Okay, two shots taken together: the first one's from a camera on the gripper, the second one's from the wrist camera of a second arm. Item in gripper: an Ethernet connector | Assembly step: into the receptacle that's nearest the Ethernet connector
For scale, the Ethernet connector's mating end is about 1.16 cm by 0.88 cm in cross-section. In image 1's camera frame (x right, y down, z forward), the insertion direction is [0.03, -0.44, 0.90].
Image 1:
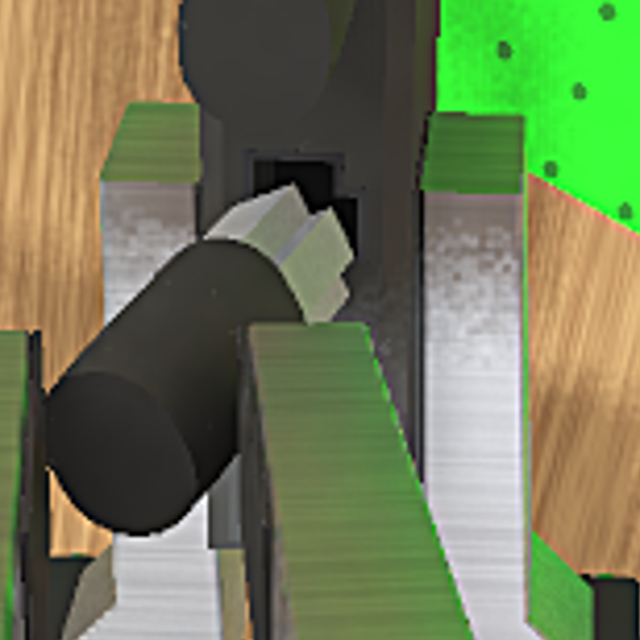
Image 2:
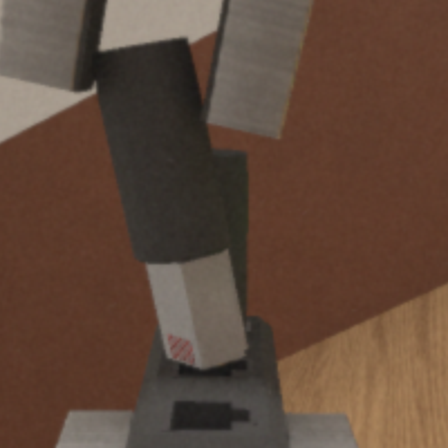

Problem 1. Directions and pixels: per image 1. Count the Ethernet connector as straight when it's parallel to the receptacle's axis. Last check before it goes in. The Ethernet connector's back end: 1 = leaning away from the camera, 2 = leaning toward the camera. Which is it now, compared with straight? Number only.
1

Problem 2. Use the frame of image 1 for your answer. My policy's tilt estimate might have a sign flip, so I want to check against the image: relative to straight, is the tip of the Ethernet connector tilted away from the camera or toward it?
The tip is tilted toward the camera.

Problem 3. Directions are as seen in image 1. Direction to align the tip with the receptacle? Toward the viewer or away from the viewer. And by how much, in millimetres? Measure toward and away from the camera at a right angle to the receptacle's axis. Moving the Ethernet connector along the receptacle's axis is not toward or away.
Toward, 1.9 mm

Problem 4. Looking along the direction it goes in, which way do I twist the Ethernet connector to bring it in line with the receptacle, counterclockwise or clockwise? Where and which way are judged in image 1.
Twist it 27° clockwise.

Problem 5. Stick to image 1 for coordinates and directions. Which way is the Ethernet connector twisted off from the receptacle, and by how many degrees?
Counterclockwise, 27°

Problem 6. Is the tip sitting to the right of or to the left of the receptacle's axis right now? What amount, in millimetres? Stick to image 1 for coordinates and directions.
Right, 0.6 mm

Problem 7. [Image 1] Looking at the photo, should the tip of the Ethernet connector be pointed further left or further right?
It should be pointed further left.

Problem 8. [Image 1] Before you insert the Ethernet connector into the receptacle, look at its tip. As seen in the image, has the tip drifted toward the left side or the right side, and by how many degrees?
The right side, 11 degrees
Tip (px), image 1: (292, 249)
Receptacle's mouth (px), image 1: (293, 223)
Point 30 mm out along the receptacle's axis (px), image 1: (252, 358)
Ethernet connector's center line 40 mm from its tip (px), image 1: (128, 441)
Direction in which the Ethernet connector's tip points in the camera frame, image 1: [0.24, -0.44, 0.87]
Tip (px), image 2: (205, 358)
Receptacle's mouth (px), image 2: (205, 364)
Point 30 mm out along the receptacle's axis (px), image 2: (206, 148)
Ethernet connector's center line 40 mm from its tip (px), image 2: (142, 63)
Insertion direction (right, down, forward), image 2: [-0.05, 0.95, 0.31]
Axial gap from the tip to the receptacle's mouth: 1.5 mm
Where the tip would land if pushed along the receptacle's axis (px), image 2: (205, 368)
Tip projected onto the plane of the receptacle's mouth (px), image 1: (294, 243)

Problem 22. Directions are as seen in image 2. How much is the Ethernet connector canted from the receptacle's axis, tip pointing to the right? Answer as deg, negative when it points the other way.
12

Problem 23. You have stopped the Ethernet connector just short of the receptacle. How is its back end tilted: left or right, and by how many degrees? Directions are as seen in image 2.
Left, 12°
